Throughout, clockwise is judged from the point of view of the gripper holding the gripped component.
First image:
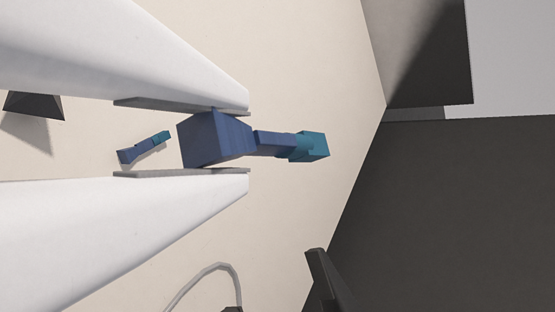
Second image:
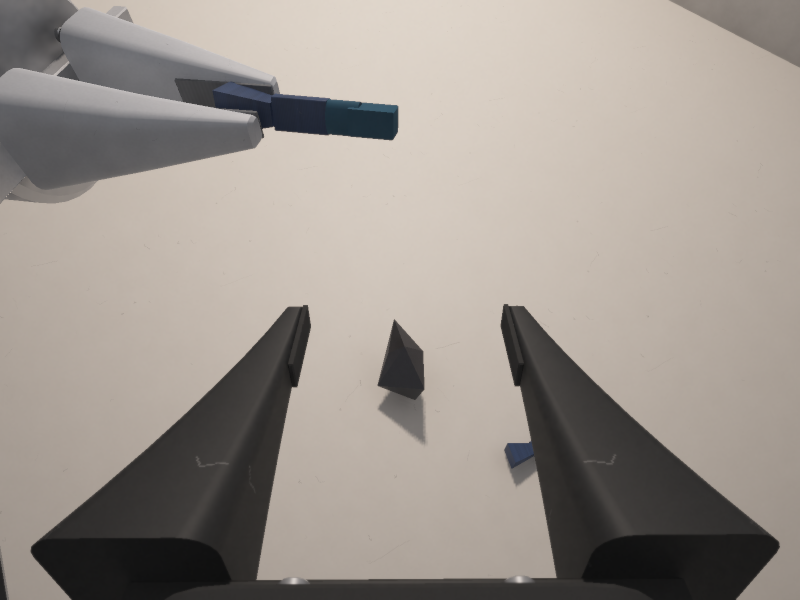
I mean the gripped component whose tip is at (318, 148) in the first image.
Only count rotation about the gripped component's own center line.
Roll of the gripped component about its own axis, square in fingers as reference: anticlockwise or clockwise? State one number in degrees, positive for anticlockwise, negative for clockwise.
18
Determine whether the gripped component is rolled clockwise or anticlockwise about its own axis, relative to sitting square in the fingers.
anticlockwise
